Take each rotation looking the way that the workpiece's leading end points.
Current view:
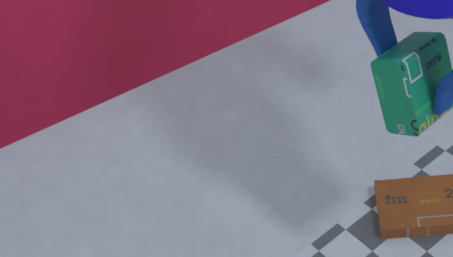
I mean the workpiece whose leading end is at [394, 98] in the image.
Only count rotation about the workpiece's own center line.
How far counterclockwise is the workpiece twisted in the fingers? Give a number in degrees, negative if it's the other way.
-22
